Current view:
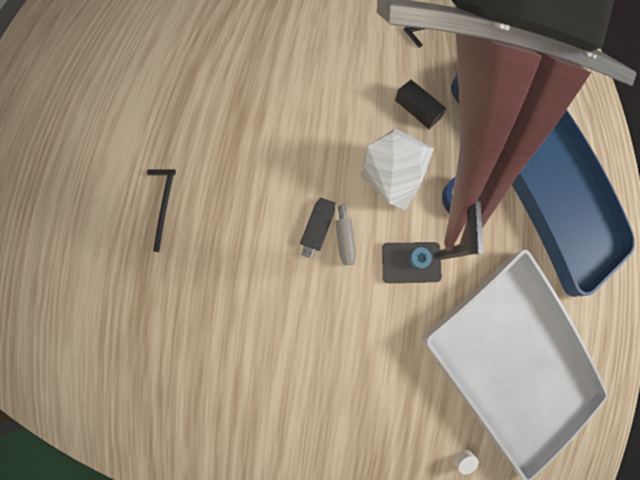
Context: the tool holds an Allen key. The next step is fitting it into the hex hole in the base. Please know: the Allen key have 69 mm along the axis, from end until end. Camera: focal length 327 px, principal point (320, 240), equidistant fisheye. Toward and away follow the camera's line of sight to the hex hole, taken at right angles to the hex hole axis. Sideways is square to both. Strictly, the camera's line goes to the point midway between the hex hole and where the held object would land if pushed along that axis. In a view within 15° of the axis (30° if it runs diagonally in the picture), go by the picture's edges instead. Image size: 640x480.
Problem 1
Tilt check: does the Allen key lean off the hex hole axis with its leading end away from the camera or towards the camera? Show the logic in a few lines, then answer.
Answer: If it were straight, the Allen key would be seen about 20° from end-on
It's seen about 14° from end-on
Its rear end leans 20 - 14 = 6° towards the camera, so its leading end points away from the camera
Final answer: away

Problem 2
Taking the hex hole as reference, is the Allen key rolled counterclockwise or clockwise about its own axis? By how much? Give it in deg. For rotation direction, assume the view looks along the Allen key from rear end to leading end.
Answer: Hard to tell from this view: probably between 6° clockwise and 22° counterclockwise. I'd look again from closer, or from another side.

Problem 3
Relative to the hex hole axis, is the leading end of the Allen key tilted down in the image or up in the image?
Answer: up
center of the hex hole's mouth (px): (421, 257)
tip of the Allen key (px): (437, 255)
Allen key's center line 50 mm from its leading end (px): (463, 249)
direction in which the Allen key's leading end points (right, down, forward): [0.11, 0.10, 0.99]
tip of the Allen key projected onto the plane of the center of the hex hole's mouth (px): (424, 261)
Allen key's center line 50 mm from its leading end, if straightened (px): (470, 239)
